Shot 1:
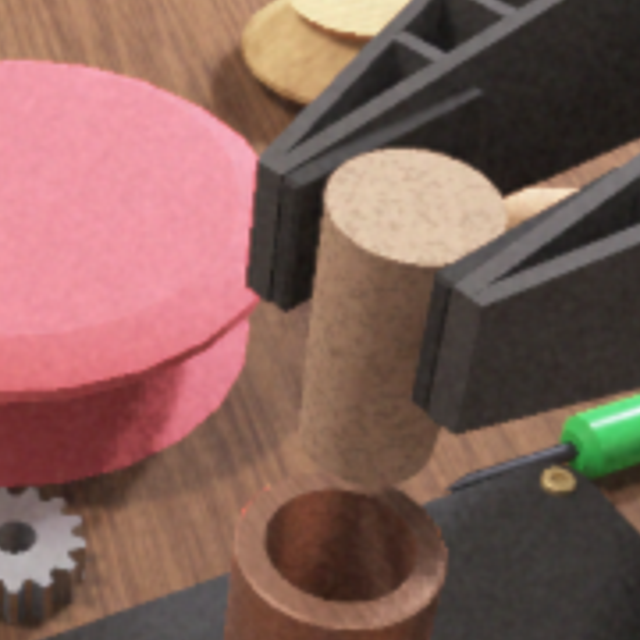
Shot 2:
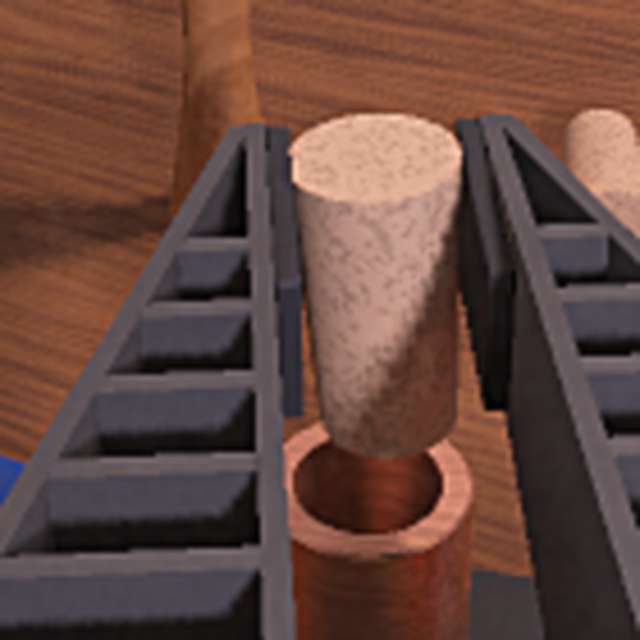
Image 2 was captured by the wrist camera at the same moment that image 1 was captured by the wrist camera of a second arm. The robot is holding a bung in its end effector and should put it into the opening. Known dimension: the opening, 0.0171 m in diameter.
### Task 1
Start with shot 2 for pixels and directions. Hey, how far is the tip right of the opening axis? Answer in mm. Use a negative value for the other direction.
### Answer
2.3
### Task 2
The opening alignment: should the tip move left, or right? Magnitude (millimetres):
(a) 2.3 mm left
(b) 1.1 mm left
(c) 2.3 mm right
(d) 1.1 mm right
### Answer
a
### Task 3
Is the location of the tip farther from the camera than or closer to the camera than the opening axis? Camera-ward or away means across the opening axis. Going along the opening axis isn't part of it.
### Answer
closer
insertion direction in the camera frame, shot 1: [-0.03, 0.75, 0.66]
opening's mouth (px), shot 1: (340, 544)
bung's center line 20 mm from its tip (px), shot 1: (395, 298)
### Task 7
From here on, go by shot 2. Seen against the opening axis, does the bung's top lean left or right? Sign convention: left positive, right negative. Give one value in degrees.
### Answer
3
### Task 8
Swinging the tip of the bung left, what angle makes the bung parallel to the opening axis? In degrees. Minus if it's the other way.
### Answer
3
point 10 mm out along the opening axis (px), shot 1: (351, 481)
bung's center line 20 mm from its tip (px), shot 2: (379, 258)
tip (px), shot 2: (389, 413)
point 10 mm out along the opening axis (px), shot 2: (368, 412)
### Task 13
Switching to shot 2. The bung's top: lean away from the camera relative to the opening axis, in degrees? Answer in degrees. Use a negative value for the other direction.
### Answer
1
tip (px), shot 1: (366, 434)
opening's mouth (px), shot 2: (367, 481)
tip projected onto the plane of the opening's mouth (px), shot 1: (352, 517)
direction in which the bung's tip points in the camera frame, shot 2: [0.08, 0.86, 0.50]
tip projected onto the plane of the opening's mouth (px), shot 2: (388, 505)
